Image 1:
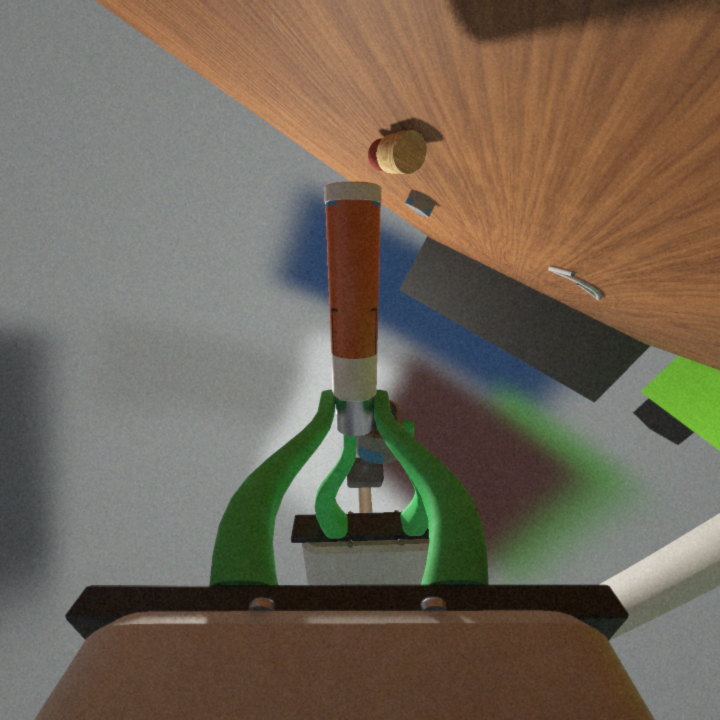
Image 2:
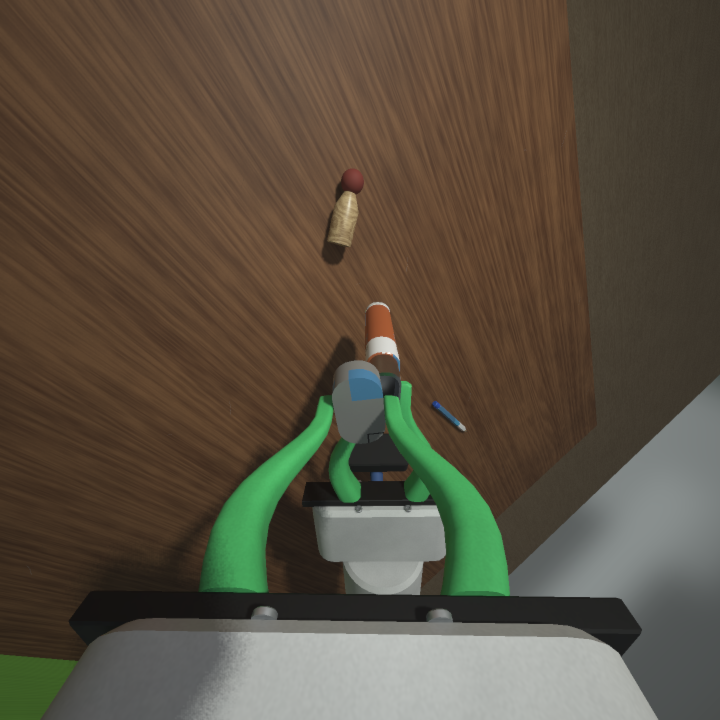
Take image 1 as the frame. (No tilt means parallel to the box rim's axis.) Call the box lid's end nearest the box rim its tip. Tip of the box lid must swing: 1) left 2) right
1
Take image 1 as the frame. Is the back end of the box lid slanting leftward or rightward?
It slants leftward.
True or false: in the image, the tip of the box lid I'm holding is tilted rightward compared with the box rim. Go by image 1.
True
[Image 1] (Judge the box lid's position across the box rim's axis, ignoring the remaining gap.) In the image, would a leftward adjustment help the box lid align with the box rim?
Yes
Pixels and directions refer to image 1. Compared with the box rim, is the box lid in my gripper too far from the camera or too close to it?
It's too far from the camera.
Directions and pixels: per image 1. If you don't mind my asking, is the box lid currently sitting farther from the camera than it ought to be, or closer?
farther
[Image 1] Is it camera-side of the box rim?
No.
